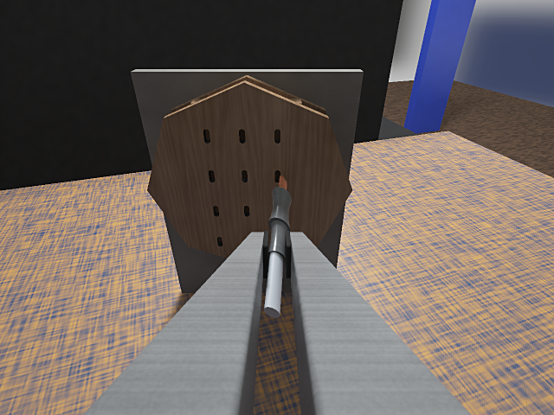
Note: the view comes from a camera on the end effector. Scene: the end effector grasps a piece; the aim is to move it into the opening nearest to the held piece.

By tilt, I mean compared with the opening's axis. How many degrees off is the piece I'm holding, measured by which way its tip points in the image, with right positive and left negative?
4°
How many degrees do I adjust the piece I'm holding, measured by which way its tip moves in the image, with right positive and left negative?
-4°
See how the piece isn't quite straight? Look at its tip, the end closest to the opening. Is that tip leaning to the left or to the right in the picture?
Right
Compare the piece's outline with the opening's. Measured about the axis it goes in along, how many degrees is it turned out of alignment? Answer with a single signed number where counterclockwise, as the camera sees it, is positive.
+26 degrees
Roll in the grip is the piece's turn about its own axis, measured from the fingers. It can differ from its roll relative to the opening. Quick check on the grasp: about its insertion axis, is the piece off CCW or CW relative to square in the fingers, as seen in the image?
CCW
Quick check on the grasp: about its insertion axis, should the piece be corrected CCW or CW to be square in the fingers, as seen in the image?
CW
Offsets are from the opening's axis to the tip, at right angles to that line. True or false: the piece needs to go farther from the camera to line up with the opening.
False
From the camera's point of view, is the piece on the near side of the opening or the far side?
The far side.
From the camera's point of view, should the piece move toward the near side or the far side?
Toward the near side.
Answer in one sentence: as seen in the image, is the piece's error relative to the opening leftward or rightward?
Its error is rightward.
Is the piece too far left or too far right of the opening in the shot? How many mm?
Right, 3 mm
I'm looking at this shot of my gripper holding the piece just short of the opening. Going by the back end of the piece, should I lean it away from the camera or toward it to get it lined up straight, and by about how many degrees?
Toward the camera, 12°
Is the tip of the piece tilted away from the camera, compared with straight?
No
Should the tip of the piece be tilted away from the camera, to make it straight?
Yes
